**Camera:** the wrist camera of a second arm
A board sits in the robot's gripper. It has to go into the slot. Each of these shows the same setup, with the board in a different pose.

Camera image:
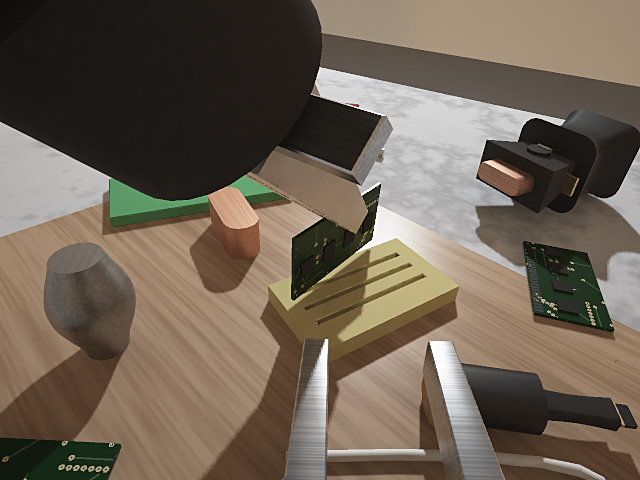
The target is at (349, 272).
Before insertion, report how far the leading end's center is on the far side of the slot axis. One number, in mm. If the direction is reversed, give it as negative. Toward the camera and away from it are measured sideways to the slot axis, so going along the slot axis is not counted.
0
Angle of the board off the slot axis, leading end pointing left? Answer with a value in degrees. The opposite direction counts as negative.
+1
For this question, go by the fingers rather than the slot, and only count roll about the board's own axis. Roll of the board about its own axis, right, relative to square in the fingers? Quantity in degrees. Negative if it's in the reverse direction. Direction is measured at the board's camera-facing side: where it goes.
0
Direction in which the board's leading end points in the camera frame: [-0.05, 0.79, 0.61]

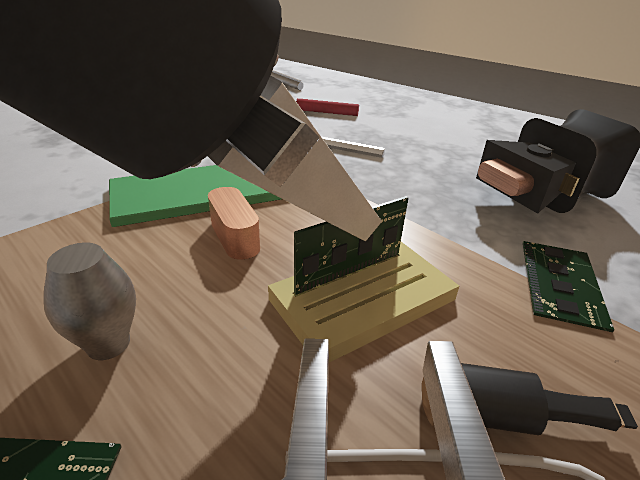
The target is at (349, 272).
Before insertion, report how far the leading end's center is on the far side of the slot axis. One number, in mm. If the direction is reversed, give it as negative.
0
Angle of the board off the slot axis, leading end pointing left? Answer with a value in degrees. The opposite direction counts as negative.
0
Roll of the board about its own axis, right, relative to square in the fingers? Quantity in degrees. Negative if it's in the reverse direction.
0
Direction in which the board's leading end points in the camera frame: [-0.04, 0.81, 0.58]

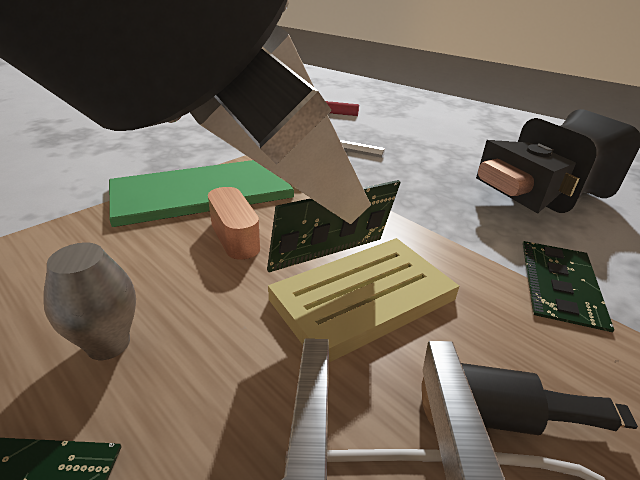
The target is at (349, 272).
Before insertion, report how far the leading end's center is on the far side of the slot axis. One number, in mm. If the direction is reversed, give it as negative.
-6
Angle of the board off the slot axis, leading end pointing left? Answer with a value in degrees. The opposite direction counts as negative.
+8
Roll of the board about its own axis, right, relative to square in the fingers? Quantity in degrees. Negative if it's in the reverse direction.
0
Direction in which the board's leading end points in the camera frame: [-0.18, 0.75, 0.64]

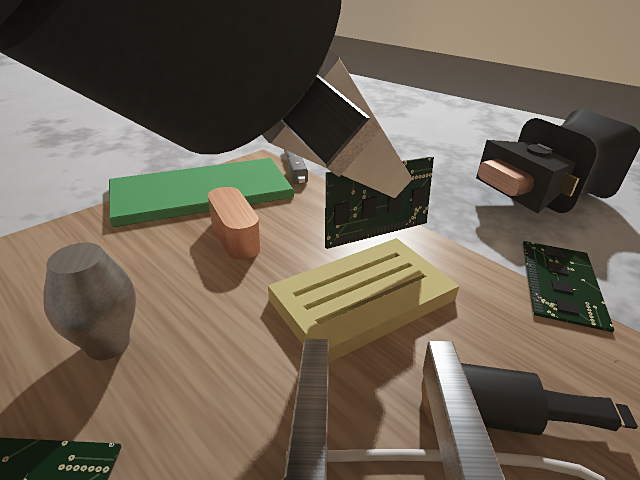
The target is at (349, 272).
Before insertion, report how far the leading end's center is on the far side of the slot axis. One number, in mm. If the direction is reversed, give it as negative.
+9
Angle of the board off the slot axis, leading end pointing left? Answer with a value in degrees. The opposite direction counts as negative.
-4
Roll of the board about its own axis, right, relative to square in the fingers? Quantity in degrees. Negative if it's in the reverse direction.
-2
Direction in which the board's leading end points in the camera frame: [-0.01, 0.92, 0.39]

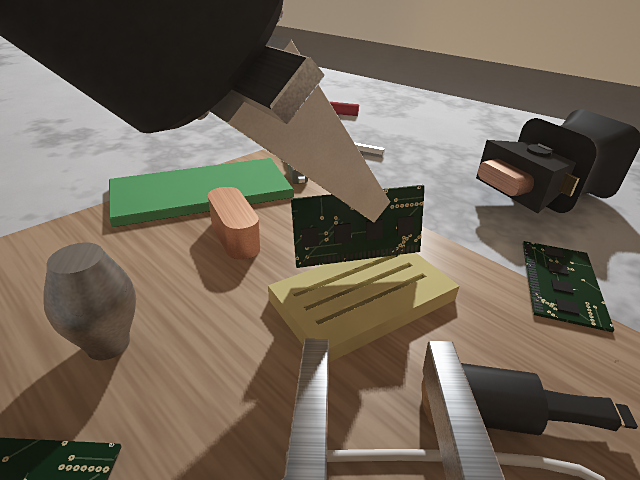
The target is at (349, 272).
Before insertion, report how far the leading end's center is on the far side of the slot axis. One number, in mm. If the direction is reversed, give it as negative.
+2
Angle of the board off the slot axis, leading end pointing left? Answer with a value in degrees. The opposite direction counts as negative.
-6
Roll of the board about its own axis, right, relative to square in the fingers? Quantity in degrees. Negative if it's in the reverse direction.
-22
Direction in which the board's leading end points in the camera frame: [0.04, 0.90, 0.44]

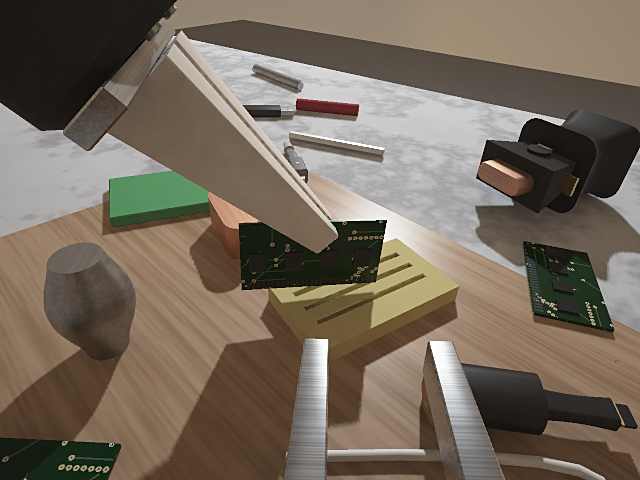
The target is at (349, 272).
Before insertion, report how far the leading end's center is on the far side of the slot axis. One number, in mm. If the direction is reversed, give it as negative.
-15
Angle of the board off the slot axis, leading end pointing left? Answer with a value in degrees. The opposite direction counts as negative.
+2
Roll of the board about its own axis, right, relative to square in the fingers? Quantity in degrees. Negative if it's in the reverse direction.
0
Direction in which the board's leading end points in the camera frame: [-0.07, 0.82, 0.56]

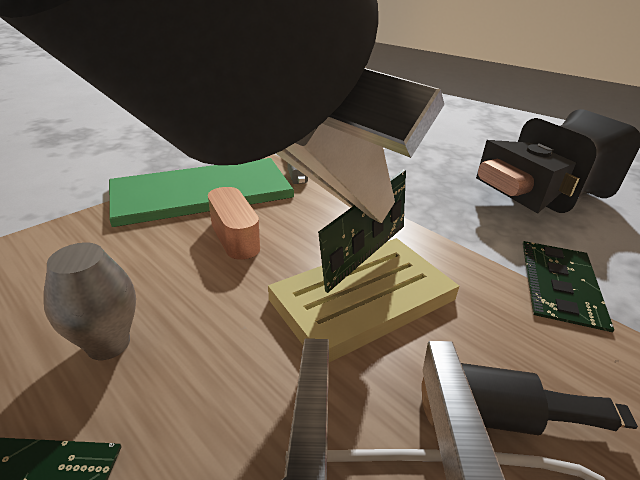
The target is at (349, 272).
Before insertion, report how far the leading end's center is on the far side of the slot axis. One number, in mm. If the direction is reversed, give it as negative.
+6
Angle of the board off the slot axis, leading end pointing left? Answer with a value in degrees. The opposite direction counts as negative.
-7
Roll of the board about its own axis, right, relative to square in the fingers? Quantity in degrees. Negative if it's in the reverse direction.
0
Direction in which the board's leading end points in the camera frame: [0.09, 0.79, 0.61]
